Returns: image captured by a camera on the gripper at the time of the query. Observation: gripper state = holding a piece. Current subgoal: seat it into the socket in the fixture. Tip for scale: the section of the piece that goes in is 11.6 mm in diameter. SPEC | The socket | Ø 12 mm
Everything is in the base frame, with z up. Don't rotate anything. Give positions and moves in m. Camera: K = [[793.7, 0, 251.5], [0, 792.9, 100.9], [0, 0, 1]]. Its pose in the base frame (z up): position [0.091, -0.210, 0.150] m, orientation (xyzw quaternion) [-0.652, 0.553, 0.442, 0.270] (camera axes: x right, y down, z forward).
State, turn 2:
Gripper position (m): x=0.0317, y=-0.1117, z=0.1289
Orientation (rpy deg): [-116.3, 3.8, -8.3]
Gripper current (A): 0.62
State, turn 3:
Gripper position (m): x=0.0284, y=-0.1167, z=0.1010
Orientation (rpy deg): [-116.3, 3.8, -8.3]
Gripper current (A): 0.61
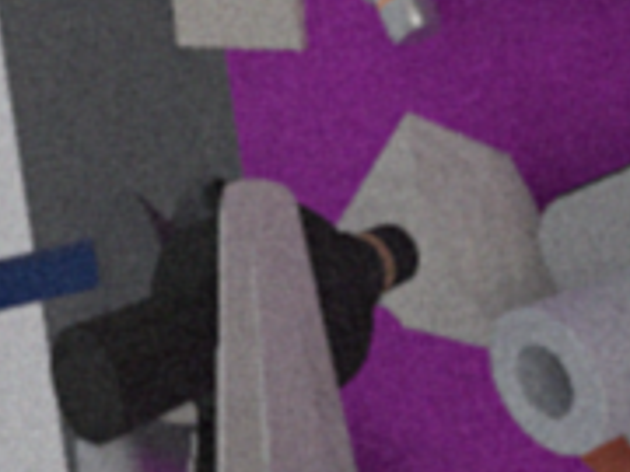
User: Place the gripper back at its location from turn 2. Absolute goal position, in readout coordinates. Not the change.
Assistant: x=0.0317, y=-0.1117, z=0.1289

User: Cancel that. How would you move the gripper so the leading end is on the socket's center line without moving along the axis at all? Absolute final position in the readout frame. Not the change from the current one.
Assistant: x=0.0160, y=-0.1454, z=0.1010

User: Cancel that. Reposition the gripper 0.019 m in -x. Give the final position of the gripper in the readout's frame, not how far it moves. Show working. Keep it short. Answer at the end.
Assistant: Now at x=0.0284, y=-0.1167, z=0.1010
Move by x=-0.0190, y=0.0000, z=0.0000
x: 0.0284 - 0.0190 = 0.0094
y: -0.1167 + 0.0000 = -0.1167
z: 0.1010 + 0.0000 = 0.1010
=> x=0.0094, y=-0.1167, z=0.1010
